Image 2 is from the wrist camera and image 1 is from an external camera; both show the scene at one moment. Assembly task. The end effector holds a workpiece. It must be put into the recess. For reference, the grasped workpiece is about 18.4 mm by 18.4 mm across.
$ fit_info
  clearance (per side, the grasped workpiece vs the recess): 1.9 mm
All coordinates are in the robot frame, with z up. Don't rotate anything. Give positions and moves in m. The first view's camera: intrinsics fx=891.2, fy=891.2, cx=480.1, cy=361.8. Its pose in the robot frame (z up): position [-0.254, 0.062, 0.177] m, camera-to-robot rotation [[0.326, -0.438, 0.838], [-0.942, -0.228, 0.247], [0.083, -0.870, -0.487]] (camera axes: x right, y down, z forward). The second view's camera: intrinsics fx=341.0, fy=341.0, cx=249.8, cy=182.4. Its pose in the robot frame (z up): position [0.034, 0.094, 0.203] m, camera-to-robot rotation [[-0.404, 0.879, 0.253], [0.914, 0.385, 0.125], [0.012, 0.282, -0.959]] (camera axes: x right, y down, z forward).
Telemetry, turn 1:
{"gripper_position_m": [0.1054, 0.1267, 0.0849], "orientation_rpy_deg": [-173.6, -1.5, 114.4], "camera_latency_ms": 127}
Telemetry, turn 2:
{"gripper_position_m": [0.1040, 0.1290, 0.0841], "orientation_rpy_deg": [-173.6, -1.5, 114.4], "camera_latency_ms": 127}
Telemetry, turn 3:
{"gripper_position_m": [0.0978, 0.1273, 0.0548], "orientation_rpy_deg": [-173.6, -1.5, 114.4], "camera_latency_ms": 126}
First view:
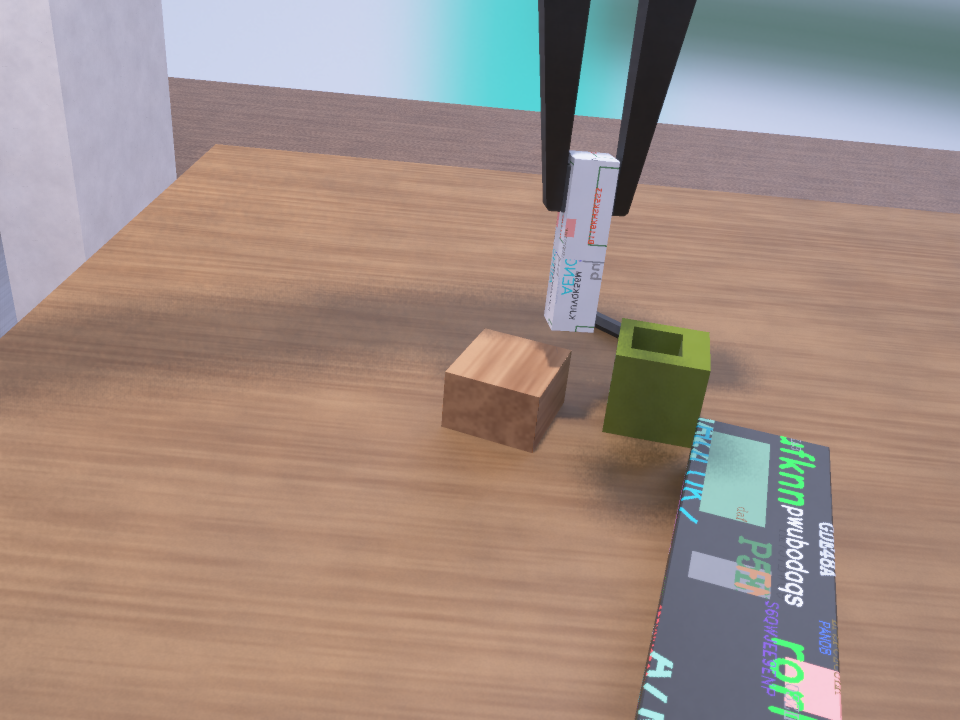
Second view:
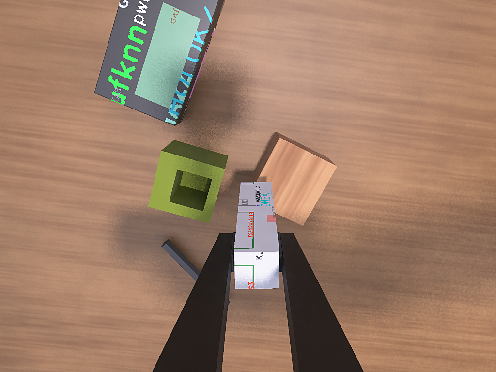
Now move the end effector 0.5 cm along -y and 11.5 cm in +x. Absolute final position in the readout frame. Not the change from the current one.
[0.2128, 0.1223, 0.0548]
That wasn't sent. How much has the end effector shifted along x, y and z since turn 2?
[-0.0062, -0.0017, -0.0293]
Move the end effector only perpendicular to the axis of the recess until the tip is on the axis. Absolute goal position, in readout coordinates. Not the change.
[0.1128, 0.0892, 0.0548]
